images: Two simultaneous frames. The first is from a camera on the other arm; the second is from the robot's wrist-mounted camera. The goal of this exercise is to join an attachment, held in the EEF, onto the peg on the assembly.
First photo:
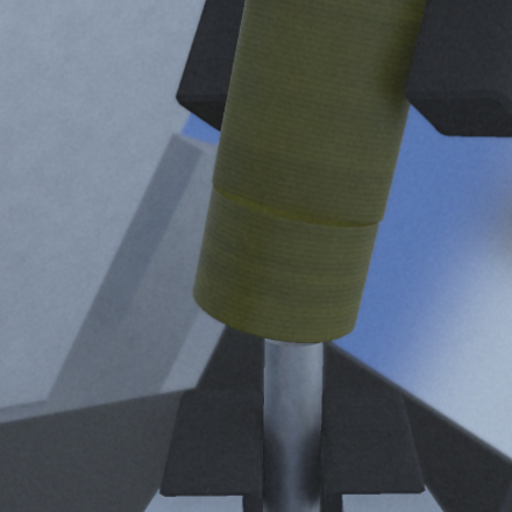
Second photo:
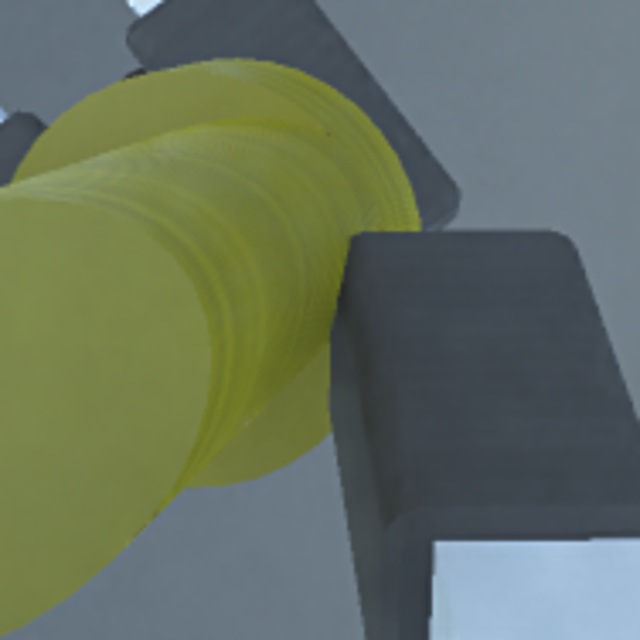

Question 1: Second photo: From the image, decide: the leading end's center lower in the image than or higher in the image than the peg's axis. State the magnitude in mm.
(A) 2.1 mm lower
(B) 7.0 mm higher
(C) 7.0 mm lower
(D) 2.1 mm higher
D
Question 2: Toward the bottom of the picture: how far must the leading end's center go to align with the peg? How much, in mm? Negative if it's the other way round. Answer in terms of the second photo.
+2.1
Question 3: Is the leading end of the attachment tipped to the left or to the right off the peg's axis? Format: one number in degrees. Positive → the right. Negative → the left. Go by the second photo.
+14.1
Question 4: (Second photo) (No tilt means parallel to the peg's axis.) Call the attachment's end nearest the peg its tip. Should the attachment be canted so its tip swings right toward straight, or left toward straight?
Left
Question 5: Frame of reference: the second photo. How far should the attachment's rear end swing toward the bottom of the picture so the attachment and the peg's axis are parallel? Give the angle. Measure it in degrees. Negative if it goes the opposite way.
+1.1
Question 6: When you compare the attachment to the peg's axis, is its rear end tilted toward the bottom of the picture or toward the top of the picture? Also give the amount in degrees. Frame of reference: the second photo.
Up, 1.1 deg
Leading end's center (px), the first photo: (273, 308)
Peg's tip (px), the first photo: (294, 339)
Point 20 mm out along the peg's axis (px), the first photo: (297, 138)
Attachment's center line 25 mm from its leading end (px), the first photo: (327, 56)
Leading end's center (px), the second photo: (239, 244)
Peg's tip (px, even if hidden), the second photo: (213, 281)
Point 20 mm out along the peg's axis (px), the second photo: (239, 362)
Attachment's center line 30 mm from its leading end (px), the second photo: (68, 349)
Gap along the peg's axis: 3.3 mm
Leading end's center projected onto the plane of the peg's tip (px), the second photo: (235, 234)
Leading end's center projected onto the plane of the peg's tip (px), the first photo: (273, 341)
